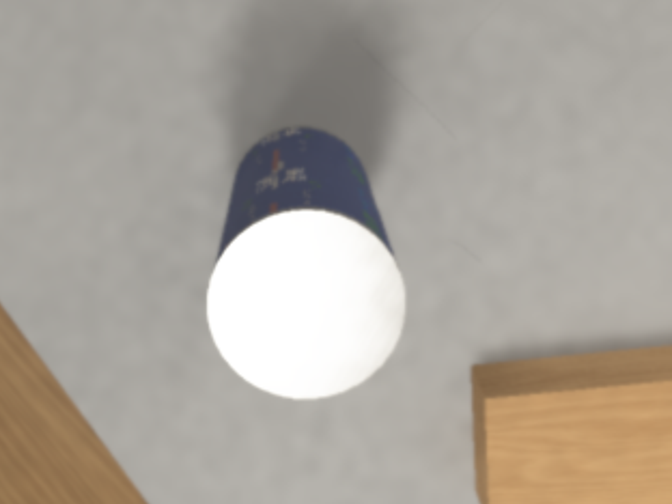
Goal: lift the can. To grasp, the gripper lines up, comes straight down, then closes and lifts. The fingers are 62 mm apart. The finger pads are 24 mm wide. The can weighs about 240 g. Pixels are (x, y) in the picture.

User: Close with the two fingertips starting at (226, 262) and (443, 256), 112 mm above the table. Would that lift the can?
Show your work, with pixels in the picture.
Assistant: Way in: a finger hits the can at (224, 322).
Answer: No
